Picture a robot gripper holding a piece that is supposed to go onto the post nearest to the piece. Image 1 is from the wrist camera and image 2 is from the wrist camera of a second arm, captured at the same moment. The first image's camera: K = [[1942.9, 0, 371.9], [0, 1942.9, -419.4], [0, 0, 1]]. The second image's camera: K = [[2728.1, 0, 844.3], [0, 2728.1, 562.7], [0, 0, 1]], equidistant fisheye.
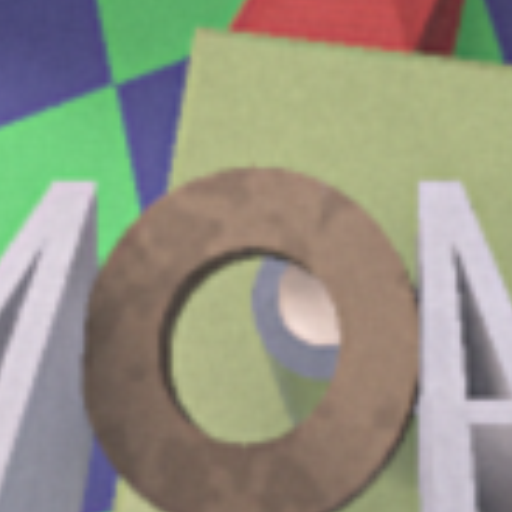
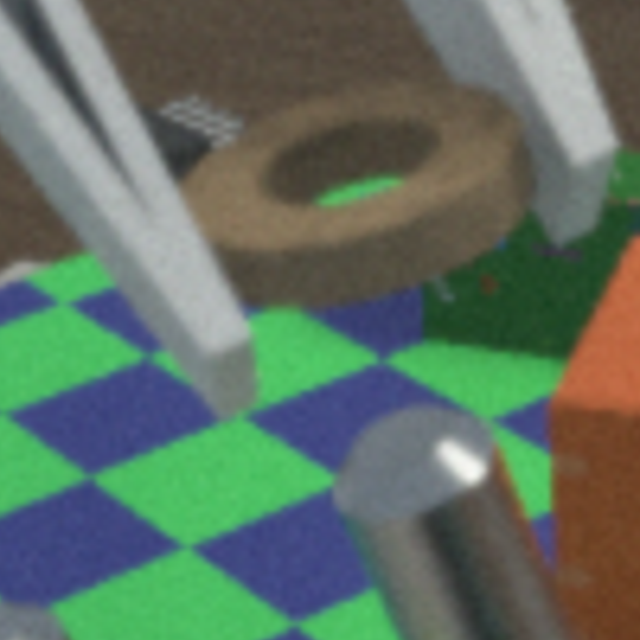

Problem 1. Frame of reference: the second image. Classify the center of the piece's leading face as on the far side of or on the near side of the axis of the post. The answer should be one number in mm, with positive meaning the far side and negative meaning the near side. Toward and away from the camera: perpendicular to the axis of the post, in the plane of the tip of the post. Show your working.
Leading end at (365, 223), post at (402, 439)
Gap along the axis ≈ 11.3 mm
Pushed straight on, it lands at (429, 376)
Its miss has a component of 47.5 px to the far side
Scale that way ≈ 8.41 px/mm
Offset = 47.5 / 8.41 = 5.6 mm
Final answer: 5.6
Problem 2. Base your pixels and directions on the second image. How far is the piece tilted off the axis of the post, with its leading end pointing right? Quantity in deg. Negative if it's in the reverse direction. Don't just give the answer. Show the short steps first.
Leading end at (365, 223)
10 mm back along its center line: (324, 70)
If it were straight, that would be at (307, 78)
The difference has a component of 19.3 px right
At about 17.51 px/mm, that's 19.3 / 17.51 = 1.1 mm
Its tail end leans asin(1.1 / 10) = 6° that way, so its leading end points left
Final answer: -6
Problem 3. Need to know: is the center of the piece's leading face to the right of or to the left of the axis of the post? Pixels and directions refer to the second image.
Right
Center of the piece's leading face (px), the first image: (259, 351)
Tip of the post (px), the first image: (326, 294)
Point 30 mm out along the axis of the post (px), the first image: (314, 207)
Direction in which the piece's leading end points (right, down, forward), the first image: [0.11, 0.48, 0.87]
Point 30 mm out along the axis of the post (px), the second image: (217, 0)
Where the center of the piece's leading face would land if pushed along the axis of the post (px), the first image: (267, 374)
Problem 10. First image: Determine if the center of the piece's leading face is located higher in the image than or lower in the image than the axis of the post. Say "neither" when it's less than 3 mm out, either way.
Lower
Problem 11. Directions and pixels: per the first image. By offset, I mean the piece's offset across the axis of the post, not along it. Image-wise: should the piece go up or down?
Up
